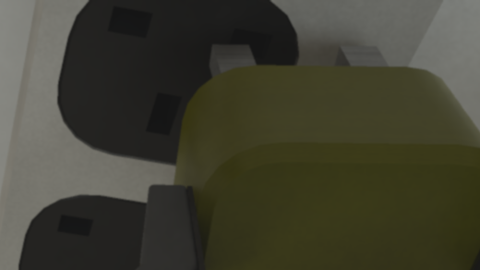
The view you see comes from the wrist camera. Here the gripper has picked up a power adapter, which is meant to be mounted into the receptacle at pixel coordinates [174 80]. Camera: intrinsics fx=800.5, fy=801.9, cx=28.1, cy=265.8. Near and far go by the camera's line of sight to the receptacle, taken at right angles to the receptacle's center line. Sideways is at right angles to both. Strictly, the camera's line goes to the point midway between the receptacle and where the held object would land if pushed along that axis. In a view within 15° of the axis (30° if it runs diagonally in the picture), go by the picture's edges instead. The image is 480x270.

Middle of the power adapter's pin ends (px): [280, 102]
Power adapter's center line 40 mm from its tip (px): [334, 241]
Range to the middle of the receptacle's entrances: 15.6 cm
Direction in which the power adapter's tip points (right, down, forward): [0.03, -0.66, 0.75]
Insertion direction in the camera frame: [0.04, -0.67, 0.74]
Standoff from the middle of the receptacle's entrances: 4 mm
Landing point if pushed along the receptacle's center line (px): [276, 92]
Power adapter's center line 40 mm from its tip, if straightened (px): [331, 243]
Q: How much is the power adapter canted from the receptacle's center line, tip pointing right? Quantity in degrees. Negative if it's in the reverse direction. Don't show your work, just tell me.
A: -1
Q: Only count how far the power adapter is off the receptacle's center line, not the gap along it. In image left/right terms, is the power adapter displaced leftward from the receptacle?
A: No
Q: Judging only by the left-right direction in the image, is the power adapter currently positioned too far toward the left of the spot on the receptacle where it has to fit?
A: No
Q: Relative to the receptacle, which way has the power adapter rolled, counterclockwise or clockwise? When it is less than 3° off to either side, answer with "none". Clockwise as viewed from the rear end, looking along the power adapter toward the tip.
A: Counterclockwise
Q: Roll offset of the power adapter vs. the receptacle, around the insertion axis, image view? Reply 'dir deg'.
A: ccw 10
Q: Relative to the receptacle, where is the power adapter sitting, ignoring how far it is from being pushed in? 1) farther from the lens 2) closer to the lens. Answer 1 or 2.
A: 1
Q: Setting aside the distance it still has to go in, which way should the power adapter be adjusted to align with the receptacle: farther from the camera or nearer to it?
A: Nearer
